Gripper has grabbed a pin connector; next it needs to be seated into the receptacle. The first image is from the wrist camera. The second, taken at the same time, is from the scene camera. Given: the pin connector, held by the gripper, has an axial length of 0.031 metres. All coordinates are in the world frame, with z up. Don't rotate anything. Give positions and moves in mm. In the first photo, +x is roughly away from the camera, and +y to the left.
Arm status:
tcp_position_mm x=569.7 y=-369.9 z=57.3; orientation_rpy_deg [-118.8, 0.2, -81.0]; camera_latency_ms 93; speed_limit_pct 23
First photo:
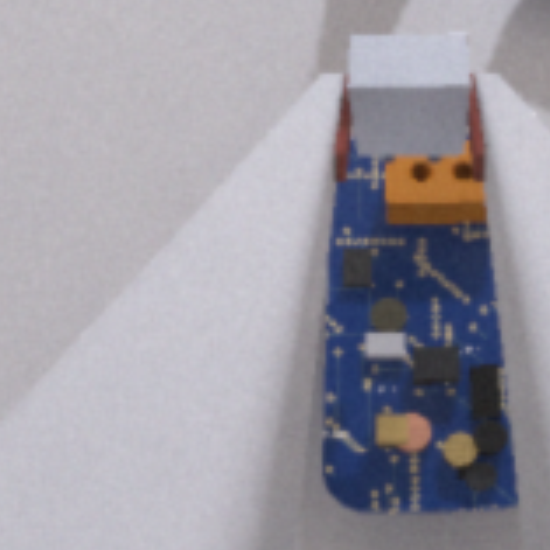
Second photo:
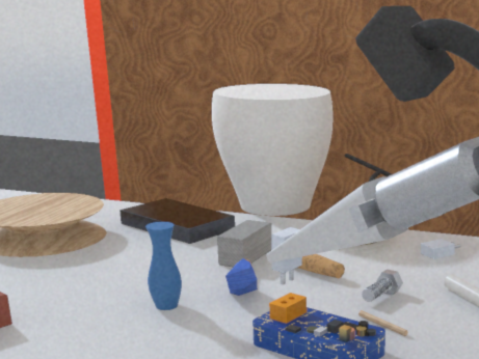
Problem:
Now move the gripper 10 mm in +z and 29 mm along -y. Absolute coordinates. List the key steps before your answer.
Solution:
Now at x=569.7 y=-369.9 z=57.3
Move by x=0.0 y=-29.0 z=10.0
x: 569.7 + 0.0 = 569.7
y: -369.9 - 29.0 = -398.9
z: 57.3 + 10.0 = 67.3
=> x=569.7 y=-398.9 z=67.3
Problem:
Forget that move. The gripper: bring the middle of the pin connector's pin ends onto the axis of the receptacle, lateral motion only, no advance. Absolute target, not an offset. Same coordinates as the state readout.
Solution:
x=575.0 y=-375.0 z=57.3
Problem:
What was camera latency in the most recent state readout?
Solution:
93 ms
